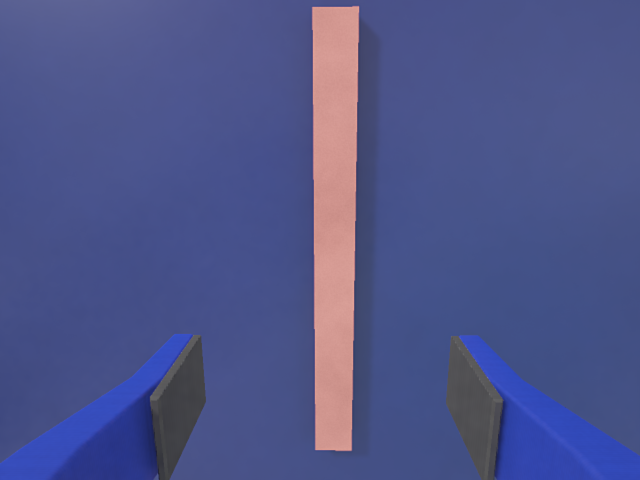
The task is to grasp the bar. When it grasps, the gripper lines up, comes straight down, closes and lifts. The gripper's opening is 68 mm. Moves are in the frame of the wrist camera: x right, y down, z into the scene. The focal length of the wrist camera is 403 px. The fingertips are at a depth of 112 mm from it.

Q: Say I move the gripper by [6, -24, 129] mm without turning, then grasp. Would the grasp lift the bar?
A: No.

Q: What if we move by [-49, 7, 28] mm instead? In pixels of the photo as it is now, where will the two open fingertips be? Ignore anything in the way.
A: [86, 363] and [280, 364]

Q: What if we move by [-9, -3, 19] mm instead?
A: [192, 342] and [401, 343]
